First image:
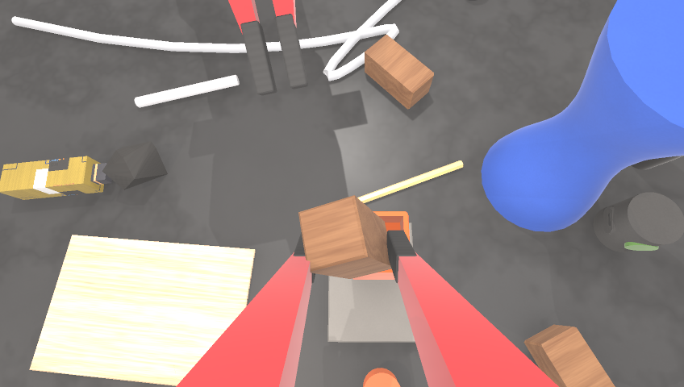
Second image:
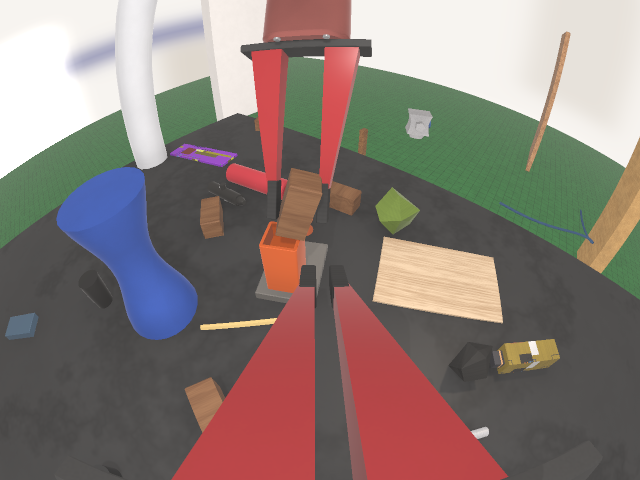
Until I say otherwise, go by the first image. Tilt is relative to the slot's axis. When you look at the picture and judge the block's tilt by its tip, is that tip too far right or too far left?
The tip is too far right.
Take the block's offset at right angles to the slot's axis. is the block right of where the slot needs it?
no
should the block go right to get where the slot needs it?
yes
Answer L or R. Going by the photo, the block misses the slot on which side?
L
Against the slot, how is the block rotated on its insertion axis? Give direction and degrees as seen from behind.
Anticlockwise 11.5°
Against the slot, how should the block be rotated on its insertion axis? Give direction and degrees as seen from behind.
Clockwise 11.5°
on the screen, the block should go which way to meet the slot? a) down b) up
b
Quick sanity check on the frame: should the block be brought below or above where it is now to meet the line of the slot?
Above
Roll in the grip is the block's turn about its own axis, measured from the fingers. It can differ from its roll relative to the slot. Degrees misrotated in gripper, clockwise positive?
-11.6°
